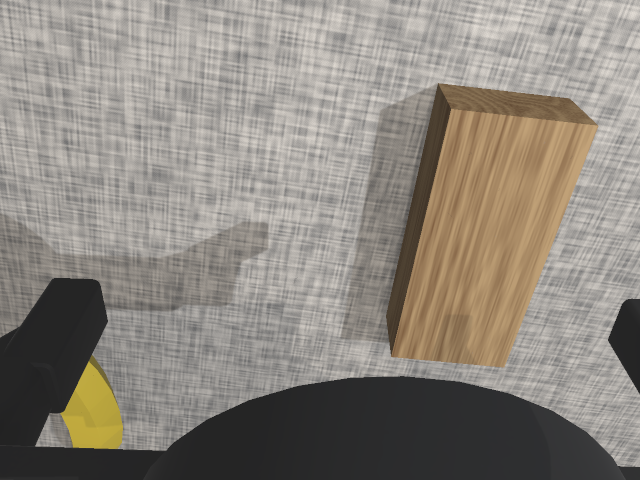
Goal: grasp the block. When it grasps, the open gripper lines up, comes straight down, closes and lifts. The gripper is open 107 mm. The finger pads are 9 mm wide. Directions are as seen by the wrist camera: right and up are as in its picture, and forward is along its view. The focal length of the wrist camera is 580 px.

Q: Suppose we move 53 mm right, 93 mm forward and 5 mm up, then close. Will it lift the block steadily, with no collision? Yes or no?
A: No

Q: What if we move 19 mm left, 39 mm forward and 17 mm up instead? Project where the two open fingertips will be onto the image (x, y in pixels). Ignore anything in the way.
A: (88, 224) and (475, 238)
